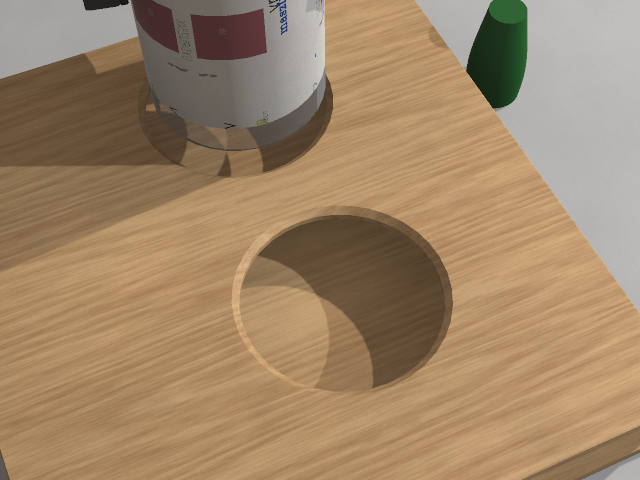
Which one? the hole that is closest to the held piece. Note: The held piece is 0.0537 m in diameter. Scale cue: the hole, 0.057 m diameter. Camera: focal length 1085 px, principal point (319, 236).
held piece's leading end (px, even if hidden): (239, 86)
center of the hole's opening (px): (235, 100)
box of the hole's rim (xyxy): [144, 34, 326, 172]
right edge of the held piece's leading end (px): (318, 79)
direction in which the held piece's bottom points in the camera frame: [0.02, 0.56, 0.83]
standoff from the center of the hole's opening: 0.005 m
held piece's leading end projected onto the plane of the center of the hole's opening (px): (239, 96)
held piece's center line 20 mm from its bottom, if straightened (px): (235, 40)
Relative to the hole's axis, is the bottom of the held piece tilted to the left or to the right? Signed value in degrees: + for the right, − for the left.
1.7
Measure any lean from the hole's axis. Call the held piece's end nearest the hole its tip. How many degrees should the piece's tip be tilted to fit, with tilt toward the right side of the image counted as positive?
-1.7°
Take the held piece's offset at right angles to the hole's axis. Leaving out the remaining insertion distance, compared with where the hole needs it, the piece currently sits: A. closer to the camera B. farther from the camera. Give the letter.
B
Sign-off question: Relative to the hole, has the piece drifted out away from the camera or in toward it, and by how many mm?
Out away from the camera, 2 mm
